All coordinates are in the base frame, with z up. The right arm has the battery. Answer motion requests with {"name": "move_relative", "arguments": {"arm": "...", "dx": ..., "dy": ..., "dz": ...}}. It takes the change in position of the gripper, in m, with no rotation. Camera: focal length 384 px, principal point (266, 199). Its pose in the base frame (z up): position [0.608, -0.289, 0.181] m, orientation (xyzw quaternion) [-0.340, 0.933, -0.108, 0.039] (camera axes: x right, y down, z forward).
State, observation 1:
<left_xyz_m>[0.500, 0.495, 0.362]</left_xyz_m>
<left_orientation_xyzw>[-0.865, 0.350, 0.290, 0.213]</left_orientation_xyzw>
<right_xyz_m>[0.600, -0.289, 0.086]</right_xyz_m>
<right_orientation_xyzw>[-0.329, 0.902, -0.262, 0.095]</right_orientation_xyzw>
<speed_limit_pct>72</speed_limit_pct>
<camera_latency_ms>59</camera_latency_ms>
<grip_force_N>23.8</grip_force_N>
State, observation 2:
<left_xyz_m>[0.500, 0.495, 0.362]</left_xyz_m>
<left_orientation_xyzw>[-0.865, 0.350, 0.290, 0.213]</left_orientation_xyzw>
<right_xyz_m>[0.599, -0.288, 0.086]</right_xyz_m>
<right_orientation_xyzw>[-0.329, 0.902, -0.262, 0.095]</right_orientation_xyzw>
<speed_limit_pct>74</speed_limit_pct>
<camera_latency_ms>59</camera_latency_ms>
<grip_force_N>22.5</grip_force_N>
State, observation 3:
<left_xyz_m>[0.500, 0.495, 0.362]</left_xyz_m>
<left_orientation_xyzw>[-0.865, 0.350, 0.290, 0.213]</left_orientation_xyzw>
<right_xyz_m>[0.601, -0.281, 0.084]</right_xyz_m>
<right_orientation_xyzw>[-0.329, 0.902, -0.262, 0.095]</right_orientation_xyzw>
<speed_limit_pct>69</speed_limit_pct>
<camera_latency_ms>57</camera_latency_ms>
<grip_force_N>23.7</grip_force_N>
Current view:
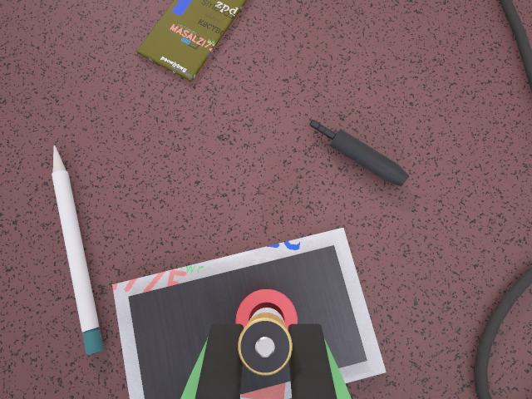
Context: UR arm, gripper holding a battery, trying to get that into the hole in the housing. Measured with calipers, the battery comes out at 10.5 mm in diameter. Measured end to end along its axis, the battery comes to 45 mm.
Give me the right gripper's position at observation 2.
[0.599, -0.288, 0.086]

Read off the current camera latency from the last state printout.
57 ms

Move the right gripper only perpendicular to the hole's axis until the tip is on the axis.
{"name": "move_relative", "arguments": {"arm": "right", "dx": 0.000, "dy": 0.000, "dz": 0.000}}

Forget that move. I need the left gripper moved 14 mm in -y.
{"name": "move_relative", "arguments": {"arm": "left", "dx": 0.000, "dy": -0.014, "dz": 0.000}}
